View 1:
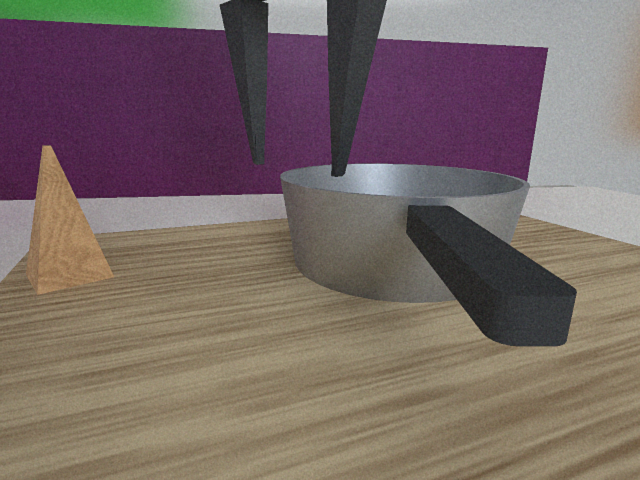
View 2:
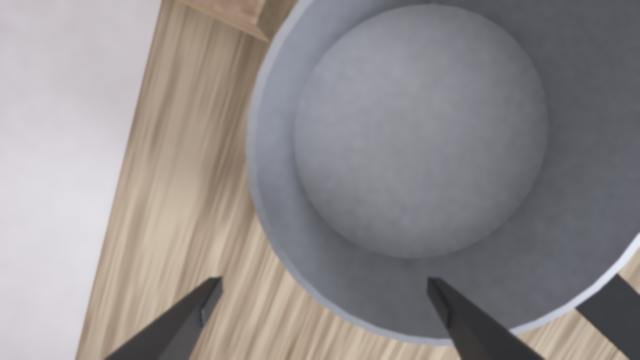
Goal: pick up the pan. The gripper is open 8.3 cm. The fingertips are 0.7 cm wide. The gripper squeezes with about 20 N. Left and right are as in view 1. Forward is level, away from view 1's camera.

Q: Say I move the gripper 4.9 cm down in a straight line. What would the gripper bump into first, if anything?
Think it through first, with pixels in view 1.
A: Path of the gripper's tip: (294, 169) to (294, 236)
Height above the table: 6.6 cm to 1.7 cm
Nothing is in the way.
Answer: Nothing
